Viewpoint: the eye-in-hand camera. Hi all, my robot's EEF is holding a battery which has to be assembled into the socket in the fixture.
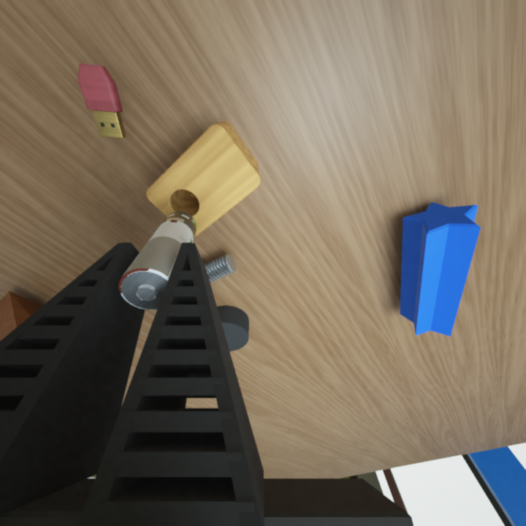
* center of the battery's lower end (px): (181,225)
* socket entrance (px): (185,203)
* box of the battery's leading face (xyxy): [165, 210, 196, 239]
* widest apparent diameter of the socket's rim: 31 px
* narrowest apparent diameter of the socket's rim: 25 px
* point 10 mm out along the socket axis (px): (179,211)
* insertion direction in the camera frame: [-0.05, -0.59, 0.81]
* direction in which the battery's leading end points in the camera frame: [-0.15, -0.51, 0.85]
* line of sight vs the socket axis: 26°
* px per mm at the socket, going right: 1.9
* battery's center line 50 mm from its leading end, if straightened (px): (134,303)
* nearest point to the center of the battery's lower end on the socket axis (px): (176,215)
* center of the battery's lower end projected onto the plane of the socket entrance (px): (189,212)
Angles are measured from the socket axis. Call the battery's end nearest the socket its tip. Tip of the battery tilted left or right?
Left
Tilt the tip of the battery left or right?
Right
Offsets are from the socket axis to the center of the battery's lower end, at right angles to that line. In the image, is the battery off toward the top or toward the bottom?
Bottom
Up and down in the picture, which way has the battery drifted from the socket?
Down
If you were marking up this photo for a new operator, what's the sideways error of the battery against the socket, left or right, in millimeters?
Right, 1.1 mm
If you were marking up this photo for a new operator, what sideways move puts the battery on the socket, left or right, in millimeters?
Left, 1.1 mm
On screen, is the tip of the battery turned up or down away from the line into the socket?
down
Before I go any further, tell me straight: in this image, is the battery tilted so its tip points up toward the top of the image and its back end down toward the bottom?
No
